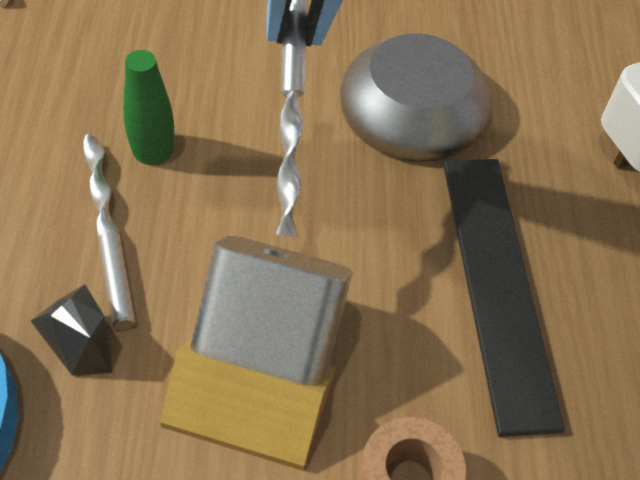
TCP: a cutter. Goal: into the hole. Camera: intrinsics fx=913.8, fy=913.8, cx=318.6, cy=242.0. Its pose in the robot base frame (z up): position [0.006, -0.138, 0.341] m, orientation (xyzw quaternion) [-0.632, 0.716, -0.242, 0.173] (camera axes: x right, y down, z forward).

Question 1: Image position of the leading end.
[287, 235]
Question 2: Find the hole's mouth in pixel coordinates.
[274, 253]
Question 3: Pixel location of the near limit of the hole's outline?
[273, 255]
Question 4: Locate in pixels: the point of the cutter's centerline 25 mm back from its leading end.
[289, 171]
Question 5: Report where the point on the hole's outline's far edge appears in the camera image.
[275, 250]
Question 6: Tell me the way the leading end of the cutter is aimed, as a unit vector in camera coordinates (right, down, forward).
[-0.03, 0.99, -0.13]
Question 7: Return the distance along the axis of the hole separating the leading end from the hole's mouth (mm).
7.8 mm
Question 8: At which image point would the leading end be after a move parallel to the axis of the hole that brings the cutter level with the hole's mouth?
[282, 255]
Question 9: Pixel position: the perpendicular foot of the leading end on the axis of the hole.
[279, 233]
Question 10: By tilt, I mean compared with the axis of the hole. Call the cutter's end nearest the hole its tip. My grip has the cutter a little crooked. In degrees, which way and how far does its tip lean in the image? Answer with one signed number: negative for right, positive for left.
-12°
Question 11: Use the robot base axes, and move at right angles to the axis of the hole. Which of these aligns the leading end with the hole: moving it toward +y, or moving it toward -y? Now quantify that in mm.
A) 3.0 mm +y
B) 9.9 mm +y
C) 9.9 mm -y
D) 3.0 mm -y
A
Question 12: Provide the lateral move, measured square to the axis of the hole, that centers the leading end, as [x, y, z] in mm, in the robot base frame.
[0.7, 3.0, 0.6]
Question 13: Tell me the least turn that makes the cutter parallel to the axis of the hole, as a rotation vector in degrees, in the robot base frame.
[2, -19, -10]
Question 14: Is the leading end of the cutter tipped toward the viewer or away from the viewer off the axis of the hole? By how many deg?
toward, 18°
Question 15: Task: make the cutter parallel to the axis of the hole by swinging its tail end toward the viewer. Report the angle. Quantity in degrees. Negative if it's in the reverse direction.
18
